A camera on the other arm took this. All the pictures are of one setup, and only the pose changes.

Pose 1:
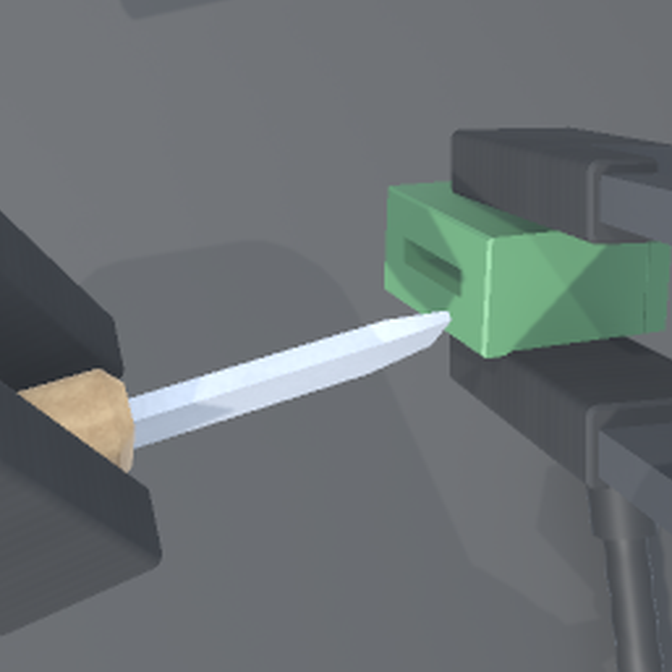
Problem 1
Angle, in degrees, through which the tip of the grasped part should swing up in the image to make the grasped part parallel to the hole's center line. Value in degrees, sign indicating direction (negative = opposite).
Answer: -8.8
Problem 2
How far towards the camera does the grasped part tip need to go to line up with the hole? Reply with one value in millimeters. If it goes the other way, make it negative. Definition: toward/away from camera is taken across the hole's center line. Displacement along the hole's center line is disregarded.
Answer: -6
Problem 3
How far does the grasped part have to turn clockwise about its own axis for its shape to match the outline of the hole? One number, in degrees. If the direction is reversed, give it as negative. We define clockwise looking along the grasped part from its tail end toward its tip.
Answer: 39.4
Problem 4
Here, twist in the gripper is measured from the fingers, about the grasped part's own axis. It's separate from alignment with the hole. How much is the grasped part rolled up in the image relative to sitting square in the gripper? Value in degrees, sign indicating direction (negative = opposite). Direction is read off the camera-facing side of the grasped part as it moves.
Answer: -13.9
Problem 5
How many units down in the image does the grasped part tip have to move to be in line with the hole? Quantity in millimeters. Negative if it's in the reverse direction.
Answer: -7
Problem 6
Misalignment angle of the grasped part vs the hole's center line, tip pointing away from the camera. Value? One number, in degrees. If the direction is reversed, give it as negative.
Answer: -9.1
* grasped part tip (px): (439, 328)

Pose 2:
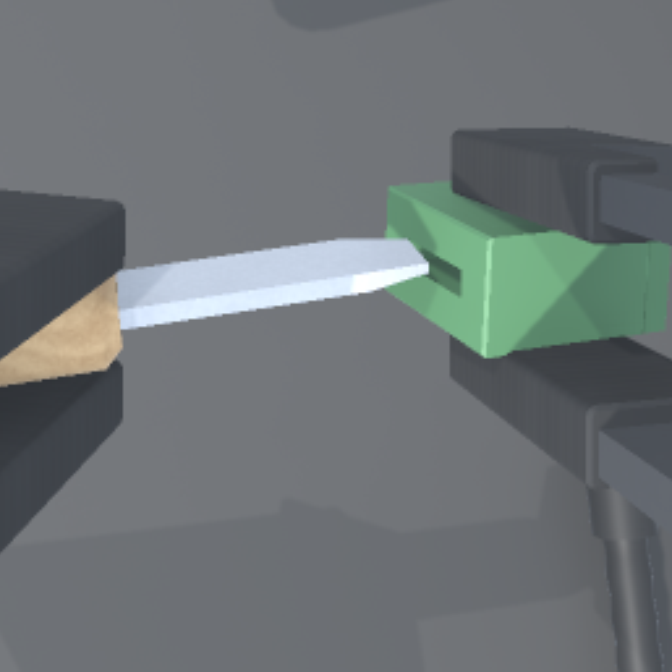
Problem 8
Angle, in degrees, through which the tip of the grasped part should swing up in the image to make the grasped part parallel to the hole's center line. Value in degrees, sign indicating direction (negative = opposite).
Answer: -2.0
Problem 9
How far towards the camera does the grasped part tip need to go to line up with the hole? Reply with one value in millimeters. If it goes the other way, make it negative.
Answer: 1
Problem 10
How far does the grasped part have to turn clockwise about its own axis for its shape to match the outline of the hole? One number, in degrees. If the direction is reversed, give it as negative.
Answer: 0.0
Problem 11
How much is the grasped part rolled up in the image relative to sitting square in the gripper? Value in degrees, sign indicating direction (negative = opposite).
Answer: -0.8
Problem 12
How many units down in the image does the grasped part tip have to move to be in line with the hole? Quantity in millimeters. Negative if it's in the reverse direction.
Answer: 2
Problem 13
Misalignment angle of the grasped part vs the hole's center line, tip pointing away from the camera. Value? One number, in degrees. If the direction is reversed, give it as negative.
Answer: -14.7
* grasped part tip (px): (417, 254)

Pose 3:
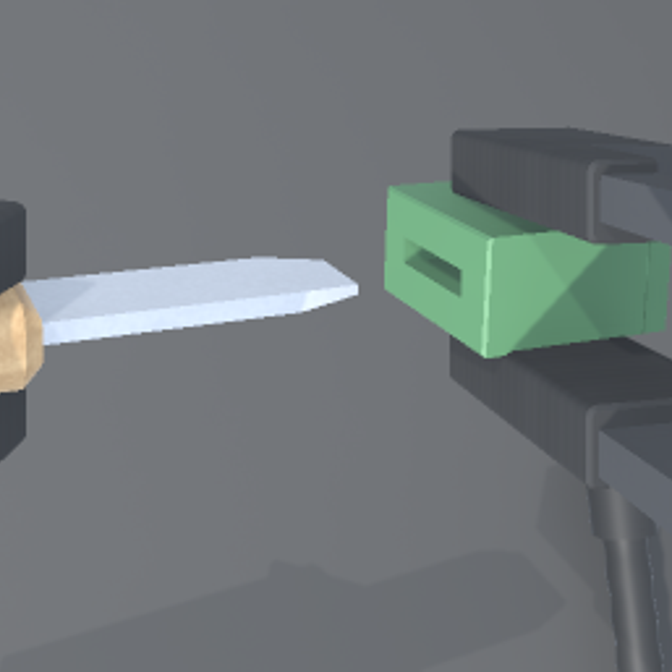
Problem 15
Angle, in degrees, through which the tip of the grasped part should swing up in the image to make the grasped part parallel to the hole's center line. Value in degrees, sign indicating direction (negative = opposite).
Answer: 0.0
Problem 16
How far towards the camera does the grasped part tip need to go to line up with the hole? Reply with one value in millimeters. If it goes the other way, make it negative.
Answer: 0
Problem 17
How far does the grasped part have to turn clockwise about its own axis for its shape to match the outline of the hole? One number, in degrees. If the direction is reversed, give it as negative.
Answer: 0.0
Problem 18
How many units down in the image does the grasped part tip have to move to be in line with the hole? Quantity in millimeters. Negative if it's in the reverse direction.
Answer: 0
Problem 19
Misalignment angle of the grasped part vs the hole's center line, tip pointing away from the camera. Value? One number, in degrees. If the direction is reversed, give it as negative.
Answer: 0.0
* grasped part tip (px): (340, 276)

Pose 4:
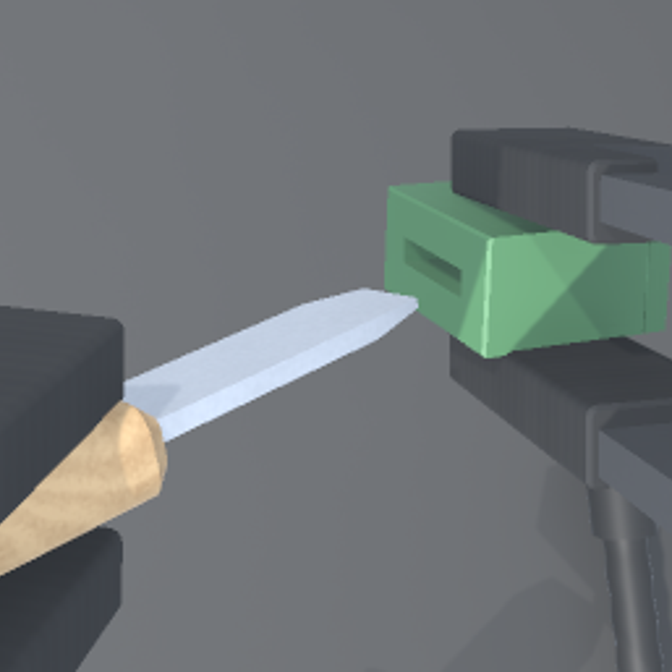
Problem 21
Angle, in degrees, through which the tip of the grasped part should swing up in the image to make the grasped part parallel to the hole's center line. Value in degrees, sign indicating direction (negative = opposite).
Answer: -13.5
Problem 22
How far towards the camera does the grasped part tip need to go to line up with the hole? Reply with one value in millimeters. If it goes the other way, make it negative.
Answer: -2
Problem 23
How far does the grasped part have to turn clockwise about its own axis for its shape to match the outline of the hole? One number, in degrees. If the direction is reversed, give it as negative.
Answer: 9.0
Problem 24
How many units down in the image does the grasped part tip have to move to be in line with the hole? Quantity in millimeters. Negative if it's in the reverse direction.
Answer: -3
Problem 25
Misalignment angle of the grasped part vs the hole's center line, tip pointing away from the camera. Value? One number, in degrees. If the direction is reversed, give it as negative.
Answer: 10.4
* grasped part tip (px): (390, 297)

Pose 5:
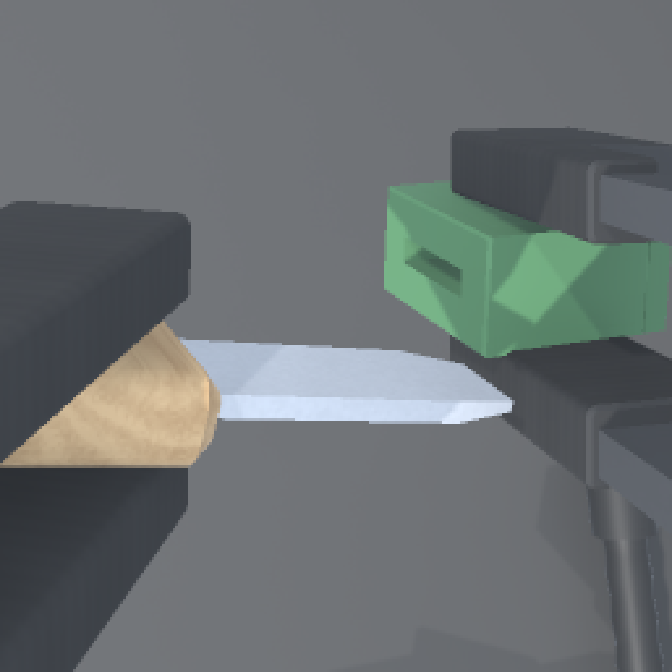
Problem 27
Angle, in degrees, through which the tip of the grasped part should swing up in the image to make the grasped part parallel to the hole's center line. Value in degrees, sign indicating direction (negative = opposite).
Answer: 9.4
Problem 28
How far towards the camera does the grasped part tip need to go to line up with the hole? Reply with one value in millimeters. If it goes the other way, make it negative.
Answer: -11
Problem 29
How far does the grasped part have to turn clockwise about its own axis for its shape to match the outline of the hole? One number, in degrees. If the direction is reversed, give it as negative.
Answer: -2.0
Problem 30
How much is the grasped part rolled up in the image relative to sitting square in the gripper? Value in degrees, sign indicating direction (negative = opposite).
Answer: -4.1
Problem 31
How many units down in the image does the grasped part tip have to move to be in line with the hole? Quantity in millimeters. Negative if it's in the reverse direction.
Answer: -15
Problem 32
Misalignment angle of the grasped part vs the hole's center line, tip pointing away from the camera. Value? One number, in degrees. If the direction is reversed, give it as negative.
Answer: 6.7
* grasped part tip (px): (486, 387)

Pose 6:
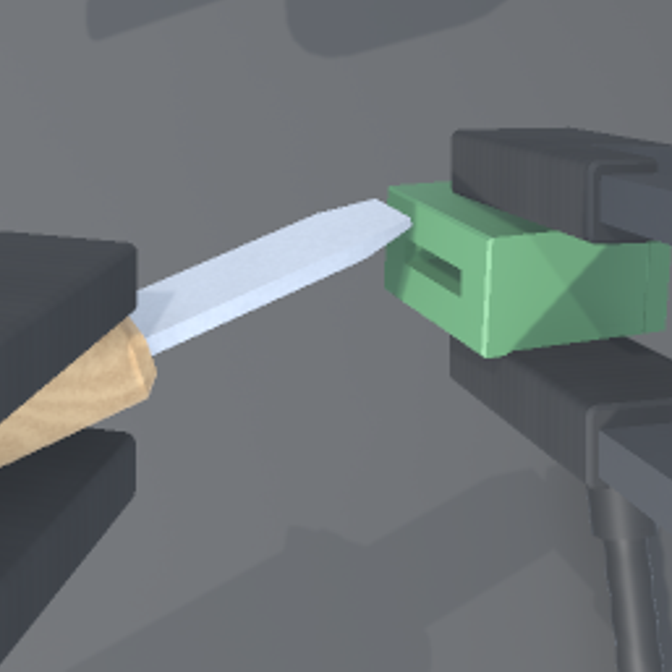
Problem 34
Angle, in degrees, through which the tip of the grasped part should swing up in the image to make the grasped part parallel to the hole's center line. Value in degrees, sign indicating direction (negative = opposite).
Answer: -17.0
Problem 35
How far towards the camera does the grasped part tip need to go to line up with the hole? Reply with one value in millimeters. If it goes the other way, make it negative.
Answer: 8
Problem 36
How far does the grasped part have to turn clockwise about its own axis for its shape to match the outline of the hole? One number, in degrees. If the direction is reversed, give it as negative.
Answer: -0.4
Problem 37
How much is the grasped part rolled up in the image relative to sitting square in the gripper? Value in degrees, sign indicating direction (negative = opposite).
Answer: -1.5
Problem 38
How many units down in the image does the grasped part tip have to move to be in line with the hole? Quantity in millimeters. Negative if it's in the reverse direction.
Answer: 7
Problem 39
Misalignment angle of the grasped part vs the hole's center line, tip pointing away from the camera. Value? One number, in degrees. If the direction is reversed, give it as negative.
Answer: -6.1
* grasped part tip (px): (393, 211)

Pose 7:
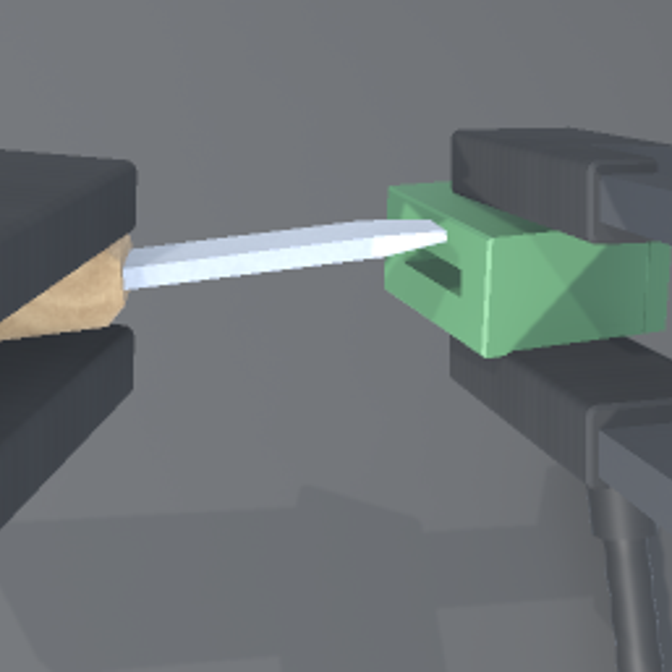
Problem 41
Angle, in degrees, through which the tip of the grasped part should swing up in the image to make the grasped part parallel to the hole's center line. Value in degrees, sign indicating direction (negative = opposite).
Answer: -1.1
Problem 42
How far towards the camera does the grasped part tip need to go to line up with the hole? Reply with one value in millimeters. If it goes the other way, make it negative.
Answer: -6
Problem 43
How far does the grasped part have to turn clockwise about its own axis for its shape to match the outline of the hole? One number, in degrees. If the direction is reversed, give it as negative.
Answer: 9.2
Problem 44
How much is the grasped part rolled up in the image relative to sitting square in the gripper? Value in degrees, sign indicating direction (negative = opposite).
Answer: 8.1
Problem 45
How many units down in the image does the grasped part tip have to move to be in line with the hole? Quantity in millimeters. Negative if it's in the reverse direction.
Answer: 4
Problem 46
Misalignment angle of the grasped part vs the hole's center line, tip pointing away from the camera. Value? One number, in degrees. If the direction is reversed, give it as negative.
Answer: -18.9
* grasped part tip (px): (437, 229)

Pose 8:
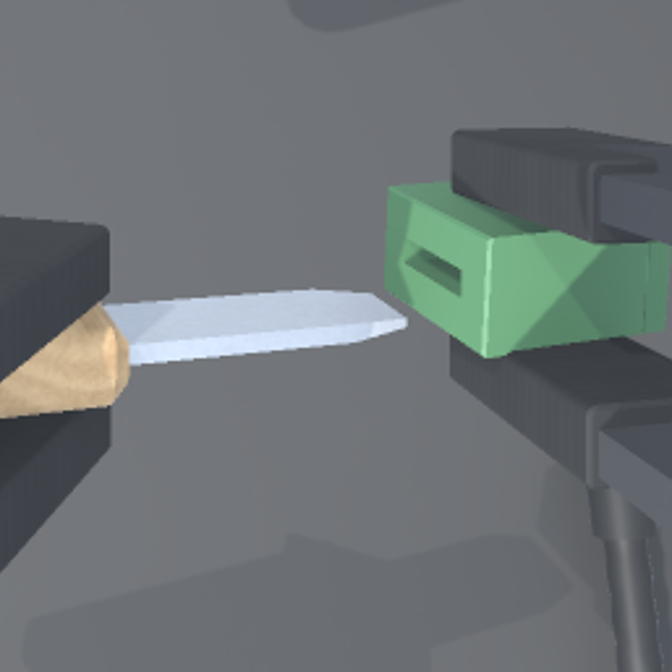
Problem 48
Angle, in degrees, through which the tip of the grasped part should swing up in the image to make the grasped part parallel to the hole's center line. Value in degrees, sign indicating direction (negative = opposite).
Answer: 2.1
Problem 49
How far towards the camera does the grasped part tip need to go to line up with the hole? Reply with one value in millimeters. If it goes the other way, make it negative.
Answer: 9
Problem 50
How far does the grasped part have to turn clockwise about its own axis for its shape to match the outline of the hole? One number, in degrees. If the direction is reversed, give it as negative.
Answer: 0.0
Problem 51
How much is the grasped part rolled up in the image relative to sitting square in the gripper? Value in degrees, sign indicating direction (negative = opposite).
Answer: 0.0
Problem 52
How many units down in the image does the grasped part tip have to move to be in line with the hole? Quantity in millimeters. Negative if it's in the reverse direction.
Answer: -5
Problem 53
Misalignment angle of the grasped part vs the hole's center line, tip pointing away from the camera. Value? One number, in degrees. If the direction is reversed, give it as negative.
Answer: 1.0
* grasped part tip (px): (388, 309)
